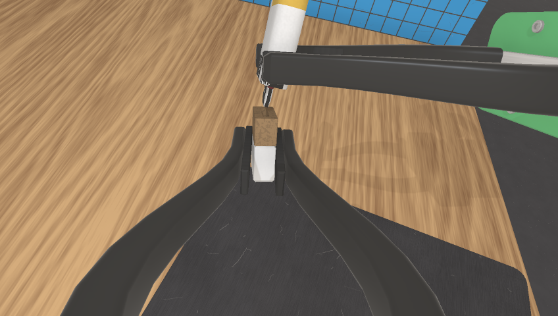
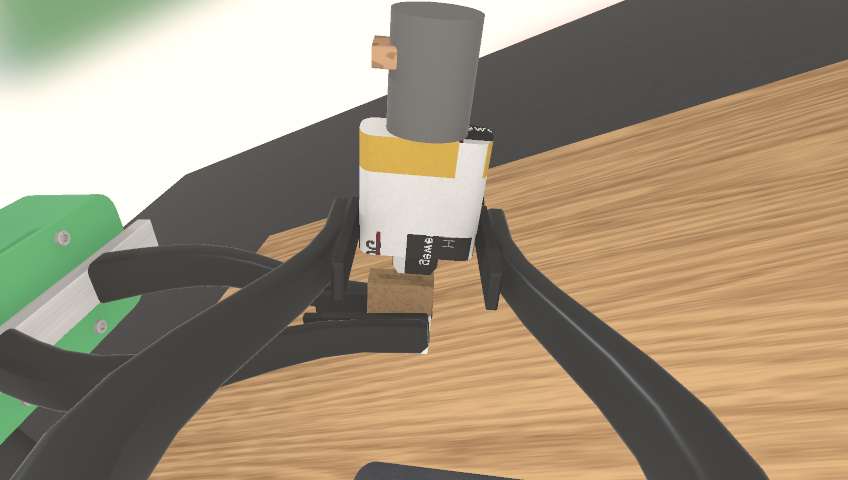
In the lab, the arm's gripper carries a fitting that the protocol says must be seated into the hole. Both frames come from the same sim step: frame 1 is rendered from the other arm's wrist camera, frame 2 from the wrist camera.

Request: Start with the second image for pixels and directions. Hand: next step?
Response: Tilt the fitting's tail end 10° away from the camera, pivoting on its tip. Shift the fitting 0.0033 m left. Then slide it straight in.

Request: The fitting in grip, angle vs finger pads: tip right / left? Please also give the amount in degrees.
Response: left, 1°
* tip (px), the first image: (265, 104)
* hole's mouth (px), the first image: (264, 112)
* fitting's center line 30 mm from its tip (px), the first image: (284, 18)
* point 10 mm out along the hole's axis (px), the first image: (265, 84)
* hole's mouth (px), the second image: (401, 277)
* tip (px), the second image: (414, 272)
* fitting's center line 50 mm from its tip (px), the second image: (430, 95)
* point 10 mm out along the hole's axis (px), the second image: (403, 245)
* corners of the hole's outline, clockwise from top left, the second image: (379, 273), (423, 276), (423, 281), (378, 278)
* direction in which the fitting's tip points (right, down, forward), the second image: [-0.08, 0.78, 0.63]
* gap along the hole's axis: 0.0021 m
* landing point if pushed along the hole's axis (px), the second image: (413, 278)
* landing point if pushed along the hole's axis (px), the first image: (264, 110)

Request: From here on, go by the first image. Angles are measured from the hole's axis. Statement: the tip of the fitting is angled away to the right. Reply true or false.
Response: false

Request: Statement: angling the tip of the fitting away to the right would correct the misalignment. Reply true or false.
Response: true

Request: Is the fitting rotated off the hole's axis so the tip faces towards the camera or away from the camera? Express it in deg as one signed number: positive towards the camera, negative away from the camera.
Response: 2
